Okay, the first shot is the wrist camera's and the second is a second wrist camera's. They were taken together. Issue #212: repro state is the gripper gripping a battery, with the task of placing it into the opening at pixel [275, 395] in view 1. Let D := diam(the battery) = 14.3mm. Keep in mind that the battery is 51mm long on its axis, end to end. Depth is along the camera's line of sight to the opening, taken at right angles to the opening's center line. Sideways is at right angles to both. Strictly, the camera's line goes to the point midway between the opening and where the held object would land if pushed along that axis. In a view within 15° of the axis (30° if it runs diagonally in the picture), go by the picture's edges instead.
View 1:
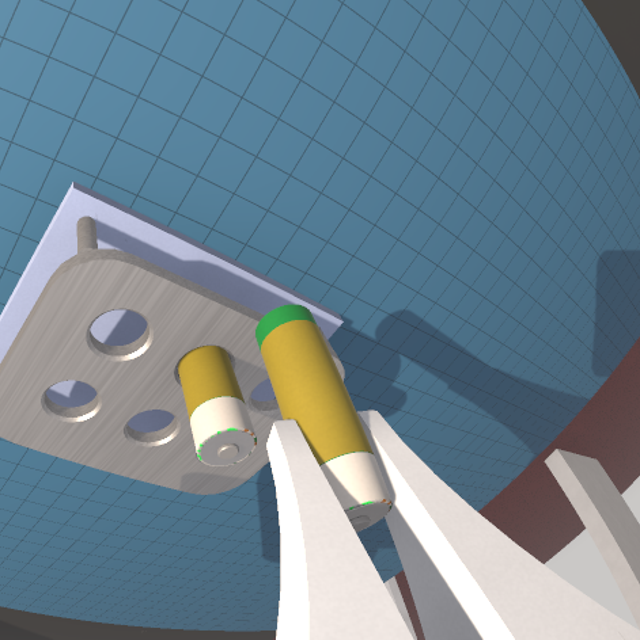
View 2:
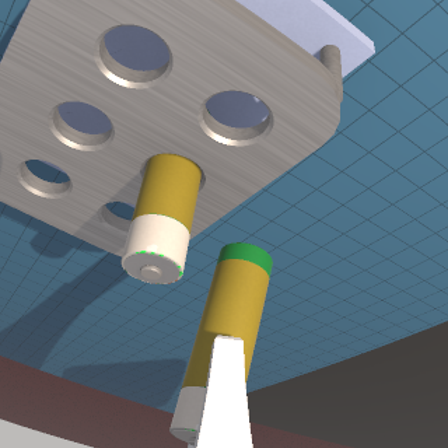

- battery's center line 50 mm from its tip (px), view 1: [355, 521]

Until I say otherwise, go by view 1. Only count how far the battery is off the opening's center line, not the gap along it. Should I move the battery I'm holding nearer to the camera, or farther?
I should move it farther.
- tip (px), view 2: [246, 257]
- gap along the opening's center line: 11.6 mm
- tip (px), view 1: [283, 326]
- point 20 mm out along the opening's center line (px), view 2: [109, 279]

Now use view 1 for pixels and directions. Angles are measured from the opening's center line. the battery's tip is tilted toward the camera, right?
yes
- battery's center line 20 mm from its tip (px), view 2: [229, 324]
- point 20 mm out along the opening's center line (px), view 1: [296, 447]
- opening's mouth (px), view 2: [125, 219]
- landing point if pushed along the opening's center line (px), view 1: [269, 298]

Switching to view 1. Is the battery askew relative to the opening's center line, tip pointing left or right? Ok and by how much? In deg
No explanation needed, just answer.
right, 3°

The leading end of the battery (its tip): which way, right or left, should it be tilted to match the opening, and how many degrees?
Left, 3°
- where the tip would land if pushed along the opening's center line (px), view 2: [250, 222]
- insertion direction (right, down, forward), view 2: [0.13, -0.83, 0.54]
